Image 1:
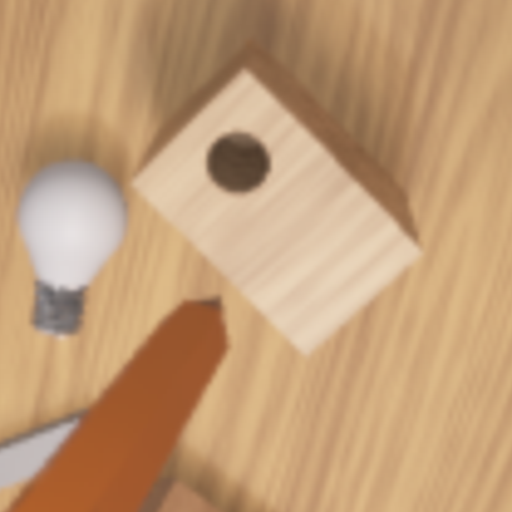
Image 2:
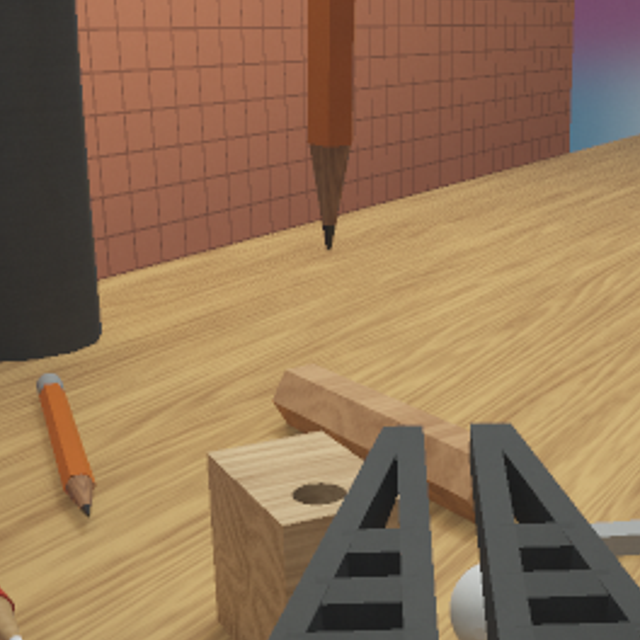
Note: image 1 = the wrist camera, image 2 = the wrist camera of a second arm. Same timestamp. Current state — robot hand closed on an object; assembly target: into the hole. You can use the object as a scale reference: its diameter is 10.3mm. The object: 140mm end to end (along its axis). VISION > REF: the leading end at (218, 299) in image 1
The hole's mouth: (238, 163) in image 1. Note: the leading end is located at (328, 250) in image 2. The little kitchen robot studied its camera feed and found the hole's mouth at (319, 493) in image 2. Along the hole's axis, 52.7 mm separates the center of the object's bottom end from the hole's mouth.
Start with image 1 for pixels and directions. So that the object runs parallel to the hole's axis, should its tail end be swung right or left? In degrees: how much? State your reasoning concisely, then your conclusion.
Leading end at (218, 299)
50 mm back along its center line: (158, 388)
If it were straight, that would be at (192, 435)
The difference has a component of 38.9 px left
At about 8.5 px/mm, that's 38.9 / 8.5 = 4.6 mm
Its tail end leans asin(4.6 / 50) = 5° that way, so its leading end points right
Answer: Right, 5 degrees
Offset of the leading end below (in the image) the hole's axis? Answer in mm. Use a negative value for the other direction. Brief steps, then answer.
Leading end at (218, 299), hole at (238, 163)
Gap along the axis ≈ 52.7 mm
Pushed straight in, it lands at (234, 209)
Its miss has a component of 46.2 px toward the bottom of the picture
Scale that way ≈ 5.21 px/mm
Offset = 46.2 / 5.21 = 8.9 mm
Answer: 8.9
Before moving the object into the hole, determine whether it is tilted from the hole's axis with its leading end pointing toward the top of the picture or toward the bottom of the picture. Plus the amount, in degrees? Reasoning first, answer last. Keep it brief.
Leading end at (218, 299)
50 mm back along its center line: (158, 388)
If it were straight, that would be at (192, 435)
The difference has a component of 41.2 px toward the top of the picture
At about 7.84 px/mm, that's 41.2 / 7.84 = 5.3 mm
Its tail end leans asin(5.3 / 50) = 6° that way, so its leading end points toward the bottom of the picture
Answer: Down, 6 degrees
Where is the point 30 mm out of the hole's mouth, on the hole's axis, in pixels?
(230, 204)
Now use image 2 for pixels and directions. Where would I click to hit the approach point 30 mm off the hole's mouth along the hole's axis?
(314, 363)
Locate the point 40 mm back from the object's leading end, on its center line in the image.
(331, 58)
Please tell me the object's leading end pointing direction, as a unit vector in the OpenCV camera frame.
[-0.03, 0.91, 0.41]
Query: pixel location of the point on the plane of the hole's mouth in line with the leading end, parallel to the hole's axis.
(335, 479)
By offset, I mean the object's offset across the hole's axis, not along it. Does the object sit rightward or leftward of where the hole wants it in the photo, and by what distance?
Rightward, 3.7 mm
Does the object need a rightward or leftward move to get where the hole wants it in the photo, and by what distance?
Leftward, 3.7 mm
